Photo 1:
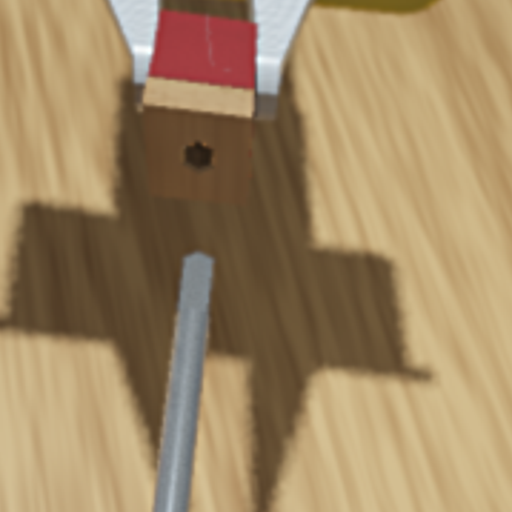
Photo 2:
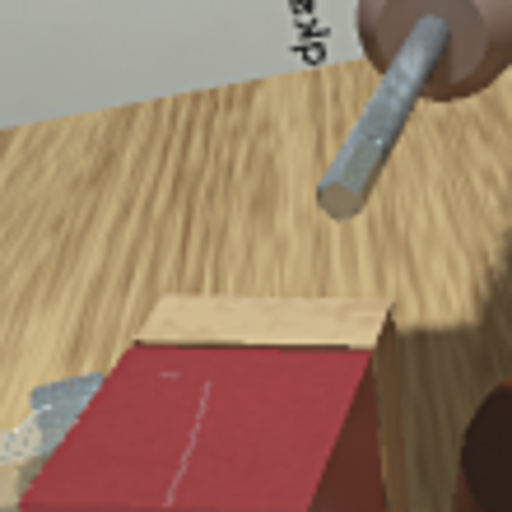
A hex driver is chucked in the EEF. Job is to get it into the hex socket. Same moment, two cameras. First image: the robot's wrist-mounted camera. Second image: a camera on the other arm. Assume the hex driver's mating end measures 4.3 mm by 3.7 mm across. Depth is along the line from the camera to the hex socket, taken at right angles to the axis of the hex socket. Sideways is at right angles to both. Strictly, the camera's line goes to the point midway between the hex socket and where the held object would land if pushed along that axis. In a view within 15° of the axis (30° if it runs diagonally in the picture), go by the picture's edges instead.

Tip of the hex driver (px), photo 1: [199, 262]
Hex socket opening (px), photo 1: [198, 157]
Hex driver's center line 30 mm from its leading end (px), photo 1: [178, 445]
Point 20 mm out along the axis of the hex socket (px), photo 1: [186, 251]
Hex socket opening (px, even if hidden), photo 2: [290, 400]
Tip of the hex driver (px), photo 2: [338, 201]
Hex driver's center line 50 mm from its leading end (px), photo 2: [439, 20]
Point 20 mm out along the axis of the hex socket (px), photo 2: [353, 268]
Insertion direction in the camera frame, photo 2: [-0.05, 0.41, -0.91]
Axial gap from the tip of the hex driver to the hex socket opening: 25.5 mm
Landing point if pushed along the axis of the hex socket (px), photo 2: [253, 356]
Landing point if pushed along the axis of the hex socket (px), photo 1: [212, 139]

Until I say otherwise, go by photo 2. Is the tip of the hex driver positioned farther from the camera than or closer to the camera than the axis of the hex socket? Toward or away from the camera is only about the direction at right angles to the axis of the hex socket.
Closer

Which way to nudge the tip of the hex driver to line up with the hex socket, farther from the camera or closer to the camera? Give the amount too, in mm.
Farther, 2.1 mm
